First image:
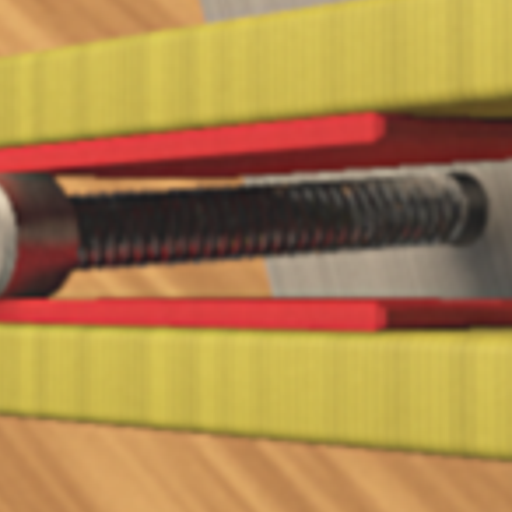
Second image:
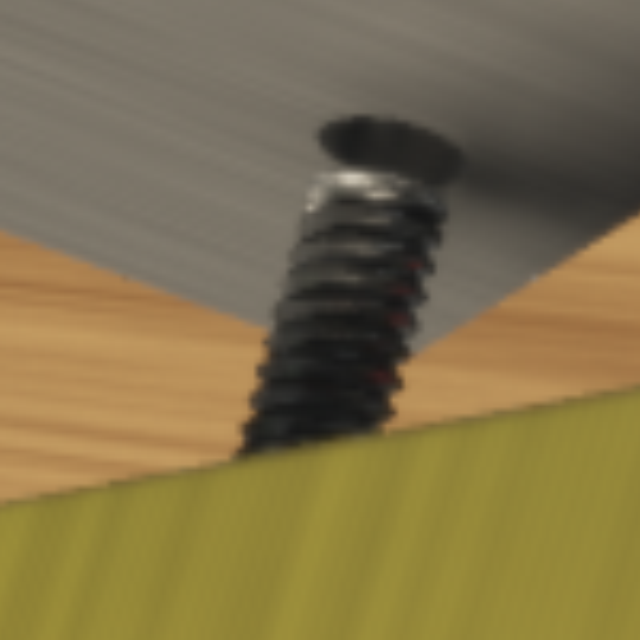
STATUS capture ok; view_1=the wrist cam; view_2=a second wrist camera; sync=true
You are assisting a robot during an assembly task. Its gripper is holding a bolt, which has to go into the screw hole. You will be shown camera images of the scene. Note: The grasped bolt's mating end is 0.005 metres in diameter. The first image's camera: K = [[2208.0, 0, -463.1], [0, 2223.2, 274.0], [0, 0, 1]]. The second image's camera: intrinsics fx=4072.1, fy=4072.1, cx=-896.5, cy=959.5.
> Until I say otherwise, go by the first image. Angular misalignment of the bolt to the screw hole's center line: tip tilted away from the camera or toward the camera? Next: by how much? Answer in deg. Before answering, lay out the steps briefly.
Tip at (440, 209)
30 mm back along its center line: (69, 233)
If it were straight, that would be at (70, 214)
The difference has a component of 0.8 px away from the camera
At about 9.93 px/mm, that's 0.8 / 9.93 = 0.1 mm
Its back end leans asin(0.1 / 30) = 0° that way
Answer: 0°
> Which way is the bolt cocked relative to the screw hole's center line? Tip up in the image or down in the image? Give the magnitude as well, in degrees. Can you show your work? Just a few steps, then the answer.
Tip at (440, 209)
30 mm back along its center line: (69, 233)
If it were straight, that would be at (70, 214)
The difference has a component of 19.0 px down in the image
At about 16.32 px/mm, that's 19.0 / 16.32 = 1.2 mm
Its back end leans asin(1.2 / 30) = 2° that way, so its tip points up in the image
Answer: Up, 2°
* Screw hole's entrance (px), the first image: (459, 209)
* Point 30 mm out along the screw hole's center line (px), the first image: (92, 213)
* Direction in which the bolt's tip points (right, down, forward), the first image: [0.92, -0.06, 0.39]
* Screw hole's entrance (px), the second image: (392, 151)
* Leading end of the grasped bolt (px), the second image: (379, 196)
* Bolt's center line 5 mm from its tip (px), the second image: (342, 330)
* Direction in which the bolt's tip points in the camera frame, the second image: [0.29, -0.95, 0.12]
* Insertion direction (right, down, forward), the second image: [0.32, -0.94, 0.14]
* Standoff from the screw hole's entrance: 1.7 mm
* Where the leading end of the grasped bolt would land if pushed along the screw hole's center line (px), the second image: (392, 151)
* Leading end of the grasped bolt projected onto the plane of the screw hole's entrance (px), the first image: (459, 209)
